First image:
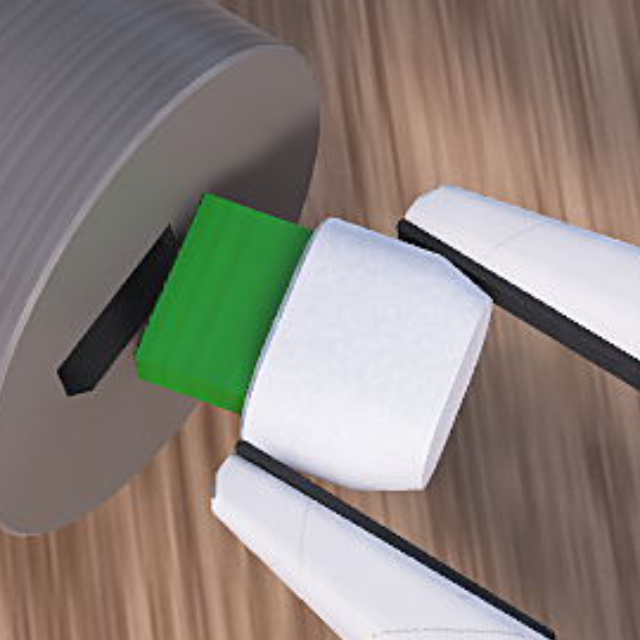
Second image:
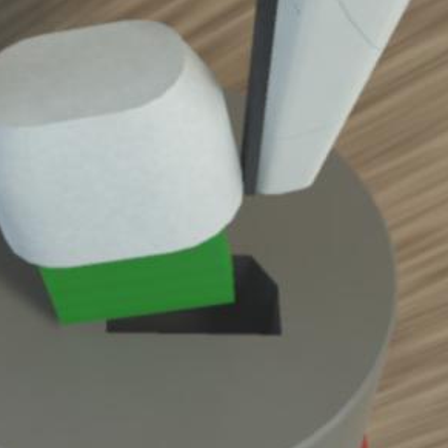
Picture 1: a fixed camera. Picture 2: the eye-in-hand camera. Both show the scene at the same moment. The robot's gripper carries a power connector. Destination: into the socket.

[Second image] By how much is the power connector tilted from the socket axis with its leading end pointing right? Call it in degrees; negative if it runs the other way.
+14
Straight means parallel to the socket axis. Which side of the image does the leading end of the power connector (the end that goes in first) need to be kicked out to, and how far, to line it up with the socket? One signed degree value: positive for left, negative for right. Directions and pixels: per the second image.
14°
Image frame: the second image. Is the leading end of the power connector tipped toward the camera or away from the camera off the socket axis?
toward
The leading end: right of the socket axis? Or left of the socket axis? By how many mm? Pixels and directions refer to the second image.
left, 4.9 mm
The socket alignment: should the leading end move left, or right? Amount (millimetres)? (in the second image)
right, 4.9 mm
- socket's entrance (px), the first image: (122, 318)
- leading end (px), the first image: (171, 292)
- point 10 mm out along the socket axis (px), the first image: (206, 369)
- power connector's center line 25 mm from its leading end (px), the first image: (411, 377)
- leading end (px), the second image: (147, 278)
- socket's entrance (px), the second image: (192, 293)
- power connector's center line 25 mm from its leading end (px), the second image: (91, 109)
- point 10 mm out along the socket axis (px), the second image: (197, 237)
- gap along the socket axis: 2.3 mm
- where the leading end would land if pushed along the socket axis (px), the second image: (147, 290)
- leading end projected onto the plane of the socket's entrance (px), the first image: (152, 281)
